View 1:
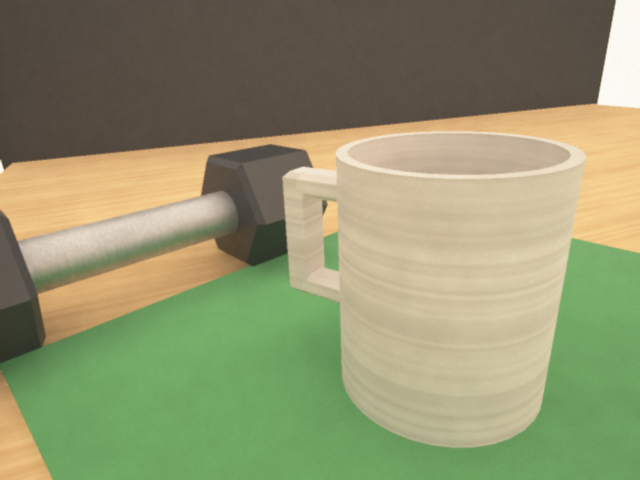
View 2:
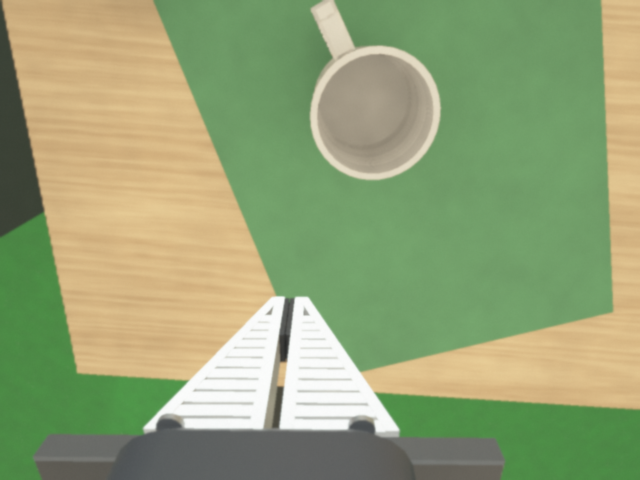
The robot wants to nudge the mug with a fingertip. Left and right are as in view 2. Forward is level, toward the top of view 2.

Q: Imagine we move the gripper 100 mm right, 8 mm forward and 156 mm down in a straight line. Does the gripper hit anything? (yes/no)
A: no
